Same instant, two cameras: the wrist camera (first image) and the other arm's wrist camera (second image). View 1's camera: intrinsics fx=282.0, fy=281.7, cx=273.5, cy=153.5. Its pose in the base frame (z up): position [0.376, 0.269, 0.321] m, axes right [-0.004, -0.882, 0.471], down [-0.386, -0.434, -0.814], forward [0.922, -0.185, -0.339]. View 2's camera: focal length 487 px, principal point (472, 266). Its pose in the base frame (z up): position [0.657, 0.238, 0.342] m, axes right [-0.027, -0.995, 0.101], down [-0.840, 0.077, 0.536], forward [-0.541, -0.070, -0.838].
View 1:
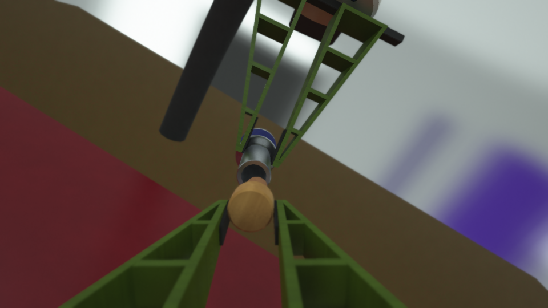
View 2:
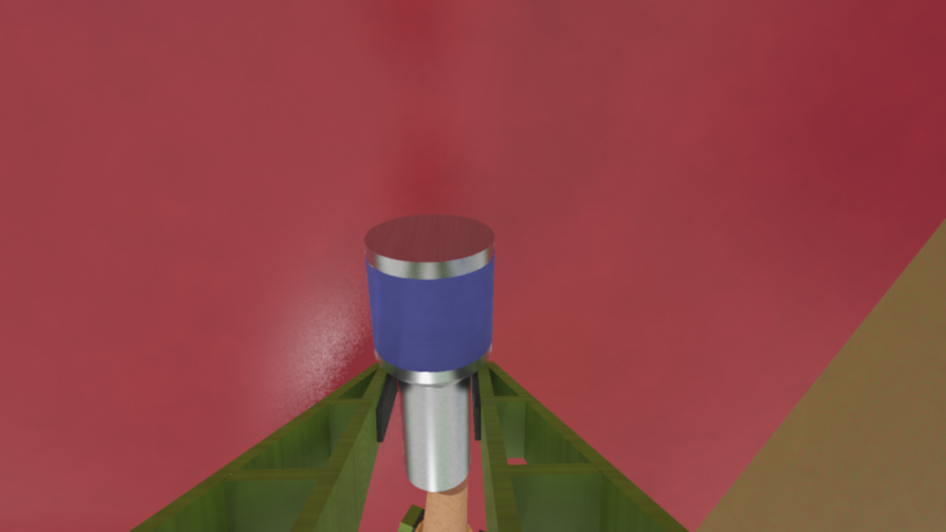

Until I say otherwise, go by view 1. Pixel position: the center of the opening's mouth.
(253, 176)
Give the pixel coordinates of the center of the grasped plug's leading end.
(256, 187)
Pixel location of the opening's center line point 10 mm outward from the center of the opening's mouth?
(252, 182)
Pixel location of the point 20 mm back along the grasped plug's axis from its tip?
(253, 198)
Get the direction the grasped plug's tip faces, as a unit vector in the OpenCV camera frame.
[0.01, -0.16, 0.99]
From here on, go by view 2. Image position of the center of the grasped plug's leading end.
(448, 480)
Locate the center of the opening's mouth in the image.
(437, 464)
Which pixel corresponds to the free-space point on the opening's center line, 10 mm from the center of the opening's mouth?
(438, 487)
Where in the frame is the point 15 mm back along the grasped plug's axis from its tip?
(445, 515)
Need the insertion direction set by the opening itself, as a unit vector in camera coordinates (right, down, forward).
[0.01, -0.90, -0.43]
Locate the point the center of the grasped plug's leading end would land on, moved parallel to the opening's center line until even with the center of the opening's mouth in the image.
(448, 458)
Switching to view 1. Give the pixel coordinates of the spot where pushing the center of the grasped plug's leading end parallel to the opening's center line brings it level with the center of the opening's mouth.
(257, 181)
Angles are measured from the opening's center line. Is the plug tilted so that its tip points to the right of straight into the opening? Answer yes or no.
yes
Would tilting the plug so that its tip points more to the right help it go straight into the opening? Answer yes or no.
no
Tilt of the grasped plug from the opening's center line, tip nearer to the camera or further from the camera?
Further
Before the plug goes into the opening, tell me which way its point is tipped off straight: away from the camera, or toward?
Away
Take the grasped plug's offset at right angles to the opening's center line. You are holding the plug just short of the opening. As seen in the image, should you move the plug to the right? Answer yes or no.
No
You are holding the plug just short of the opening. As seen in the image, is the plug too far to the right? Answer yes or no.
Yes
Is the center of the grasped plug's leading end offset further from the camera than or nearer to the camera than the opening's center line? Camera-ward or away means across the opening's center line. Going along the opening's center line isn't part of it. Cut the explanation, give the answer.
Further
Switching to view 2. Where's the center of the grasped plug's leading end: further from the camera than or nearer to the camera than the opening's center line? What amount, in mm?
Further, 2.1 mm
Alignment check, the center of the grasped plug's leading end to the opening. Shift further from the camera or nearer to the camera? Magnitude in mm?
Nearer, 2.1 mm
